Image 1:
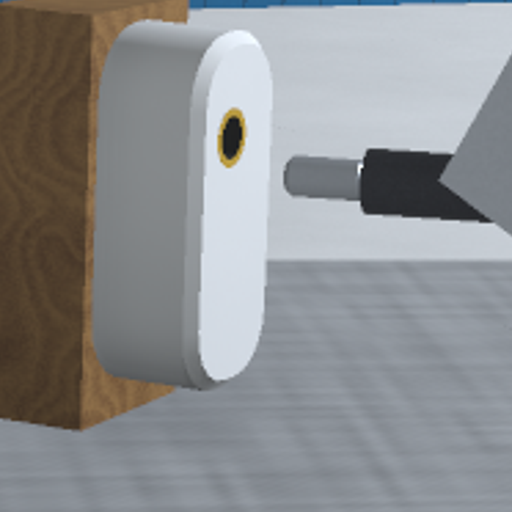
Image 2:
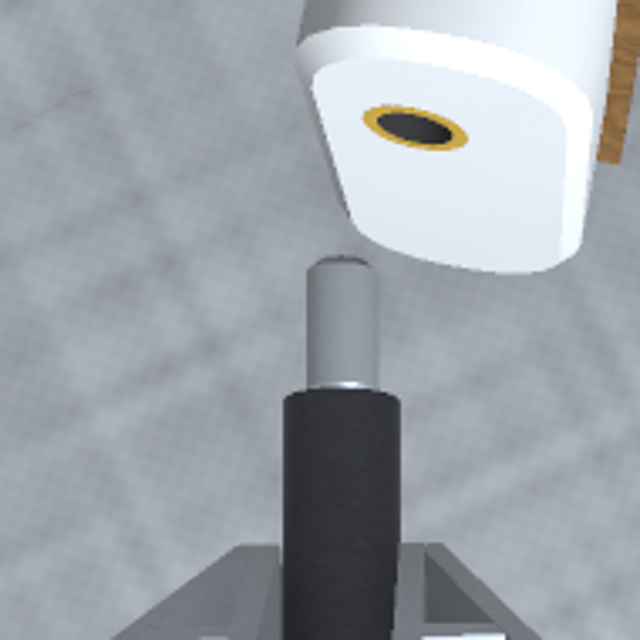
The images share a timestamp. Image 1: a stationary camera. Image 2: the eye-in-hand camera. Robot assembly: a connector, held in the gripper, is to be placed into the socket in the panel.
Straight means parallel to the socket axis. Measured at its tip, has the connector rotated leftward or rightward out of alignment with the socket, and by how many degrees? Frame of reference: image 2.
Leftward, 11°
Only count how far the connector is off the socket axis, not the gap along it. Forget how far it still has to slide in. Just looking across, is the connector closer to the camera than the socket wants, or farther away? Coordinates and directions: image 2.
farther away
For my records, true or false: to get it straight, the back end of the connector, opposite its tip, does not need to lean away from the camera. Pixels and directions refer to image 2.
False
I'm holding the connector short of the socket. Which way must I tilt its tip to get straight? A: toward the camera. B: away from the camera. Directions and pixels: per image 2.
A
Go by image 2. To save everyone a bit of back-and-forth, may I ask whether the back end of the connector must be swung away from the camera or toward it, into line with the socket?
Away
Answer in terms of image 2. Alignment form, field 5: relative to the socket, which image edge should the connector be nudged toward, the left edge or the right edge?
Right edge
